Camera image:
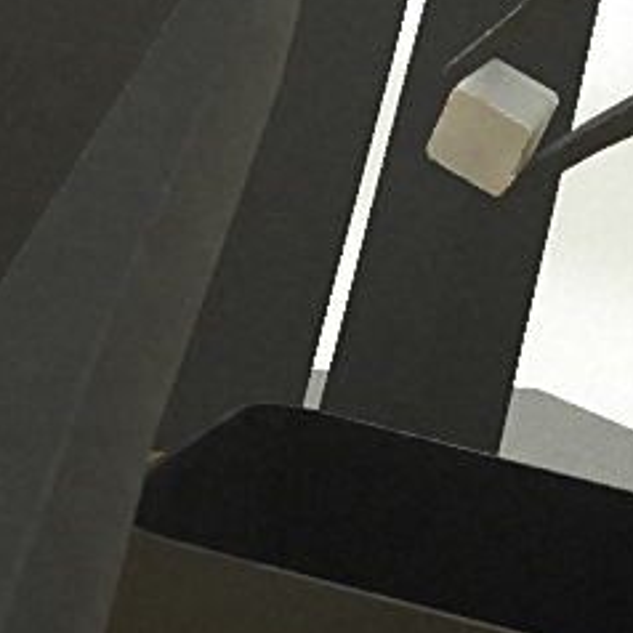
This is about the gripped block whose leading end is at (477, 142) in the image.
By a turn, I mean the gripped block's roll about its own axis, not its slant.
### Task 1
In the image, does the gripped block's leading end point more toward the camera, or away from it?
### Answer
toward
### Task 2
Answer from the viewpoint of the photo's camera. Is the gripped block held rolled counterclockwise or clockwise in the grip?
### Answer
counterclockwise
